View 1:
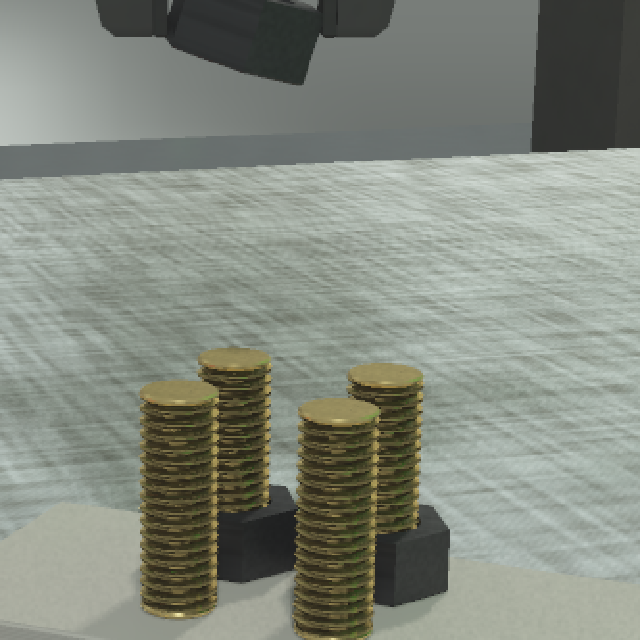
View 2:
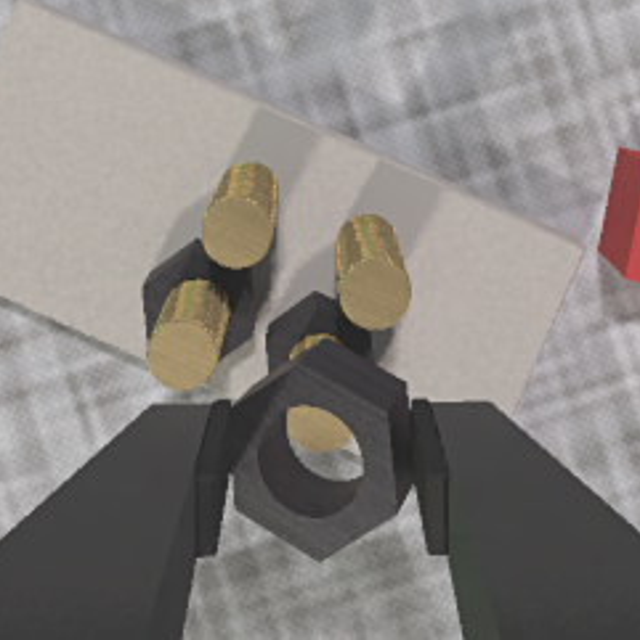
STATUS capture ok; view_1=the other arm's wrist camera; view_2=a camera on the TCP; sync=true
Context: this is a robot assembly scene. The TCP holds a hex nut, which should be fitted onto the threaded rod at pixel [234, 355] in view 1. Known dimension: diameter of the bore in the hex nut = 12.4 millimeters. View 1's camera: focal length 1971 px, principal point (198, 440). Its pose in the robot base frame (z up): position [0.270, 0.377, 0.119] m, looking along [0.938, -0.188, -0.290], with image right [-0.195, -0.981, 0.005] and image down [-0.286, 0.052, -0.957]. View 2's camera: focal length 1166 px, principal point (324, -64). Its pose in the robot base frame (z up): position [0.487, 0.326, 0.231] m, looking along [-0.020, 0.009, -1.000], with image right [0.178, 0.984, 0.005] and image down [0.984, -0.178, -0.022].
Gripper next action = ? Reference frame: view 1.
Tilt the hex nut's tail end 17° left, pivoting on its leading end. Shift the hex nut 0.9 mm right and 17.0 mm farther from the camera. Then push it straight on.
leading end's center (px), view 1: (231, 61)
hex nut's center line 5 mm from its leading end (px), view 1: (242, 26)
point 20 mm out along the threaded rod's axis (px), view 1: (235, 228)
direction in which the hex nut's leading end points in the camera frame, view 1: [-0.30, 0.91, 0.28]
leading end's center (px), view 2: (334, 428)
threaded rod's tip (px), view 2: (321, 417)
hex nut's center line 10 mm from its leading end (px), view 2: (310, 461)
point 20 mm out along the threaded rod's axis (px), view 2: (321, 471)
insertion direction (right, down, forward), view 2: [0.00, 0.02, 1.00]
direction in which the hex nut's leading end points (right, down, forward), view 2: [0.29, 0.03, 0.96]
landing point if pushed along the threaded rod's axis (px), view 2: (330, 311)
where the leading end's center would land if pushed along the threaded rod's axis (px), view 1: (228, 384)
